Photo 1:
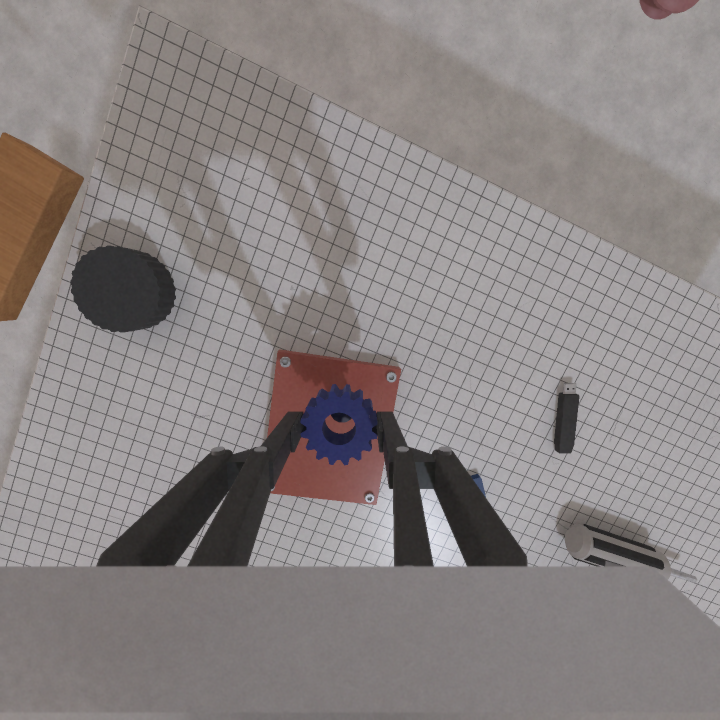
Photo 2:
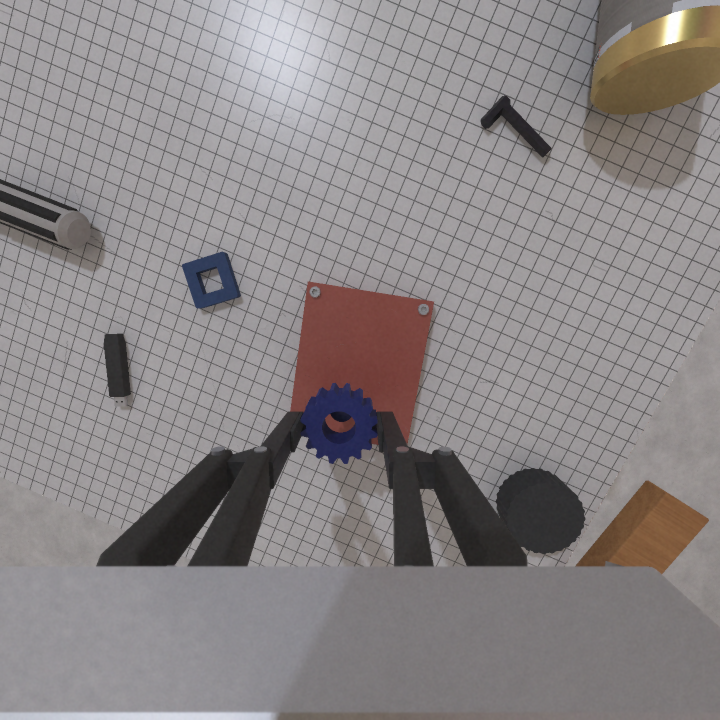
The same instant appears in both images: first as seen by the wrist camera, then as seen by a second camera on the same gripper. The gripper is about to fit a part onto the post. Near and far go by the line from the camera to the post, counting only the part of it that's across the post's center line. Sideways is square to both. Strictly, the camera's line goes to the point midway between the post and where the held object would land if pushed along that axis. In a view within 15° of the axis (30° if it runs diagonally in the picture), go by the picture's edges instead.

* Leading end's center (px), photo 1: (340, 418)
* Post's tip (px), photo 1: (342, 411)
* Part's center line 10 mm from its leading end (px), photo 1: (339, 425)
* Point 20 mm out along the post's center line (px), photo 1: (342, 424)
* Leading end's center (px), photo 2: (340, 417)
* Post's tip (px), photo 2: (341, 410)
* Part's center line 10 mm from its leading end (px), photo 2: (339, 424)
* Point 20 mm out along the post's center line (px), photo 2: (336, 421)
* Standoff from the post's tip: 12.4 mm
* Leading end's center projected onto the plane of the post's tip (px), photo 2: (343, 410)
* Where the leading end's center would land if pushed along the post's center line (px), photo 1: (340, 410)
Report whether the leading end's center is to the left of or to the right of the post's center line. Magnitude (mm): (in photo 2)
1.0 mm right
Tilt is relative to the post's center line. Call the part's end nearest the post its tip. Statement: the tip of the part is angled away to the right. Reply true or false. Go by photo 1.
true
